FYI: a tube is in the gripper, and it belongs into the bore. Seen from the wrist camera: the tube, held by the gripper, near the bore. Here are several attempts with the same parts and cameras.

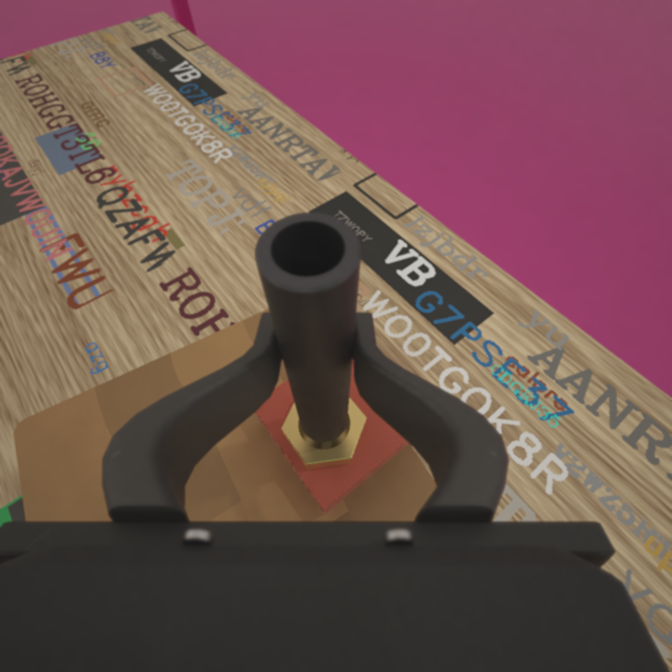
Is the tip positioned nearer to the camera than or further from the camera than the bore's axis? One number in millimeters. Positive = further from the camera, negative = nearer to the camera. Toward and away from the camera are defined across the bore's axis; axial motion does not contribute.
-0.3
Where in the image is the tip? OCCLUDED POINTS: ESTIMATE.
(323, 418)

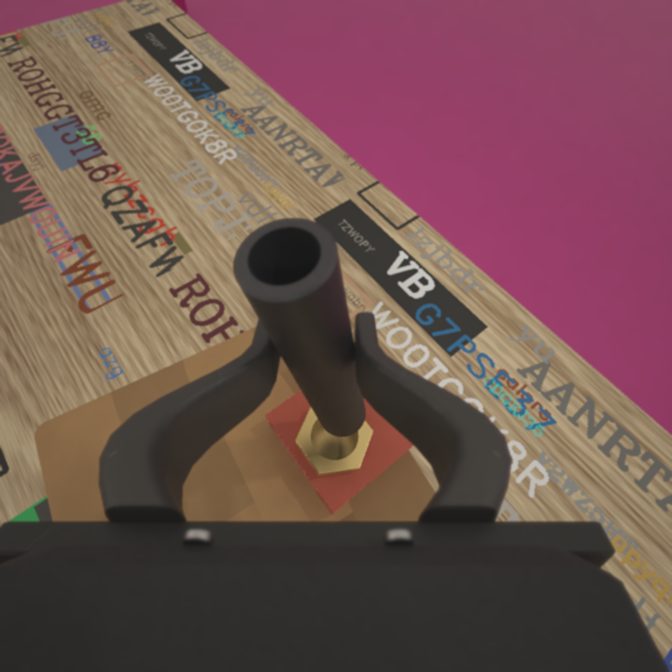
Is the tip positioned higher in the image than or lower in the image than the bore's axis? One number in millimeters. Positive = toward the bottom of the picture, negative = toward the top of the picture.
-4.5
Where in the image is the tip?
(342, 413)

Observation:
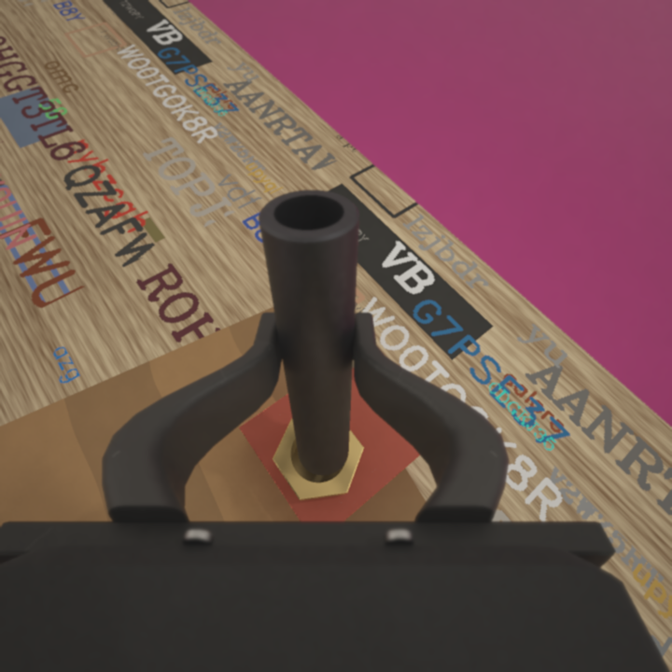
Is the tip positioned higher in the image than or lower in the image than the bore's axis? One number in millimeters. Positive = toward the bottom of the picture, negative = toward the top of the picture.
0.0
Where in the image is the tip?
(323, 450)

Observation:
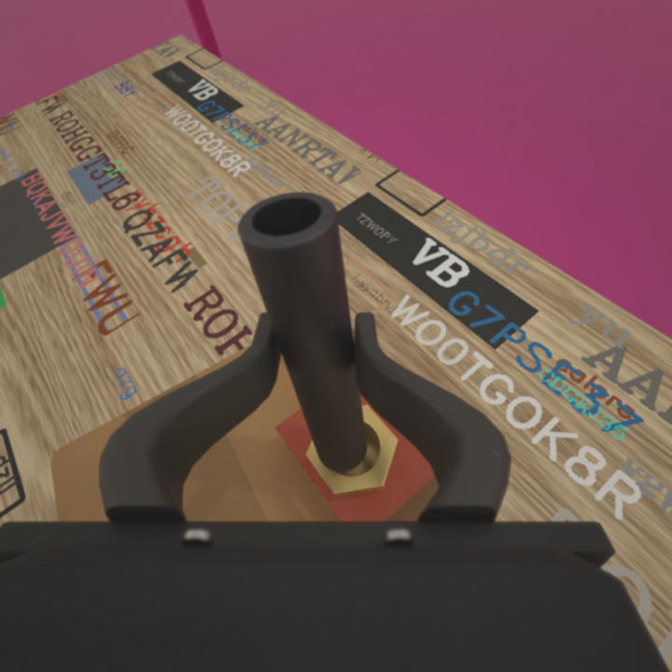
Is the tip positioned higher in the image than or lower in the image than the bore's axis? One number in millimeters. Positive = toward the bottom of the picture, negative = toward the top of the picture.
0.7
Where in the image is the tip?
(341, 447)

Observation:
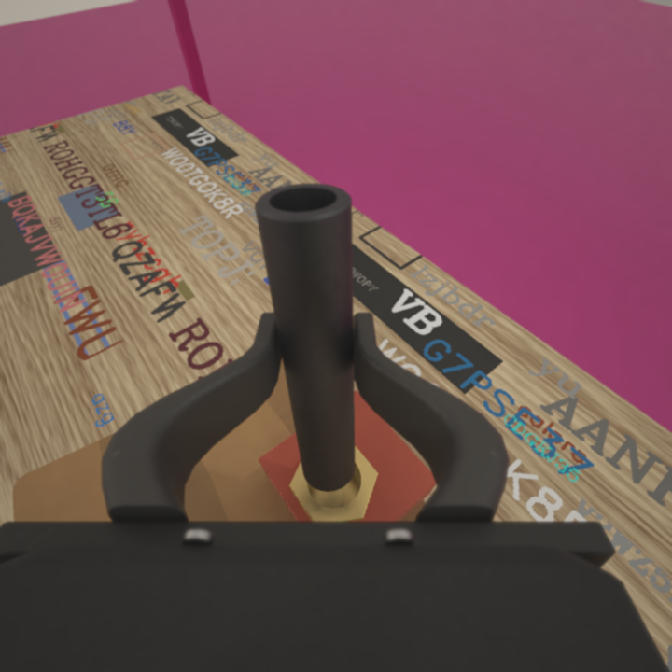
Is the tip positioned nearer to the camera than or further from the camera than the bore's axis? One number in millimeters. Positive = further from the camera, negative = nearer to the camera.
-0.6
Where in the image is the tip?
(328, 466)

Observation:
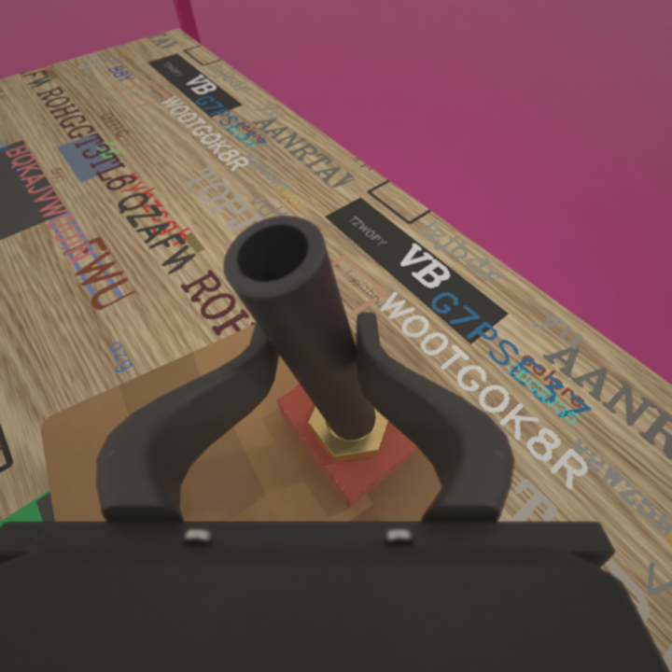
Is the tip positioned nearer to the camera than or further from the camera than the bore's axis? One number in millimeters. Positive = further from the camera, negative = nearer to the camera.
-4.4
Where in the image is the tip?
(351, 416)
